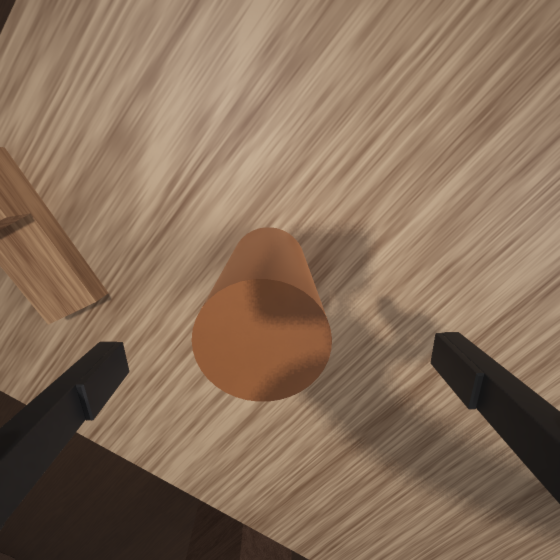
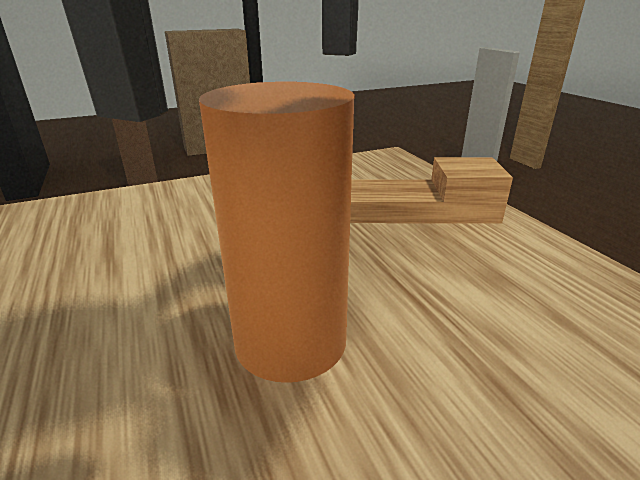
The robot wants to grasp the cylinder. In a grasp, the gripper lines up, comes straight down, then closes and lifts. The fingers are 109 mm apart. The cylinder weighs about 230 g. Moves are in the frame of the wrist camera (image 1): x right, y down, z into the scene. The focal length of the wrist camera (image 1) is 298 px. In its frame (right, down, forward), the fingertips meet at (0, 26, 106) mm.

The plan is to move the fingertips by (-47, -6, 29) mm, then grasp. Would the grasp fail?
Yes.

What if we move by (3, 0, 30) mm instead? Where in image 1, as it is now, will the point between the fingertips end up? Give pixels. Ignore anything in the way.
(285, 336)

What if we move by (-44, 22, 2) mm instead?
(160, 411)

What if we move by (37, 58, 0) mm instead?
(385, 515)

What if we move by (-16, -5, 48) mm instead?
(250, 319)

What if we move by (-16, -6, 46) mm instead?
(249, 318)

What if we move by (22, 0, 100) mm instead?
(311, 317)

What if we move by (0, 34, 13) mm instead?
(280, 429)

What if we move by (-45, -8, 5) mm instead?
(159, 326)
